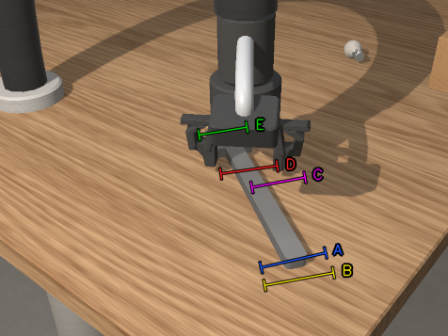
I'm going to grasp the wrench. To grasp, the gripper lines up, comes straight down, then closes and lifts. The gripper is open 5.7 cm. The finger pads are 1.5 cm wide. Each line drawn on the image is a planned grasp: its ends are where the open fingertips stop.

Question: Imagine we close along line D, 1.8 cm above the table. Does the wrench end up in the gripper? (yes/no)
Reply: no
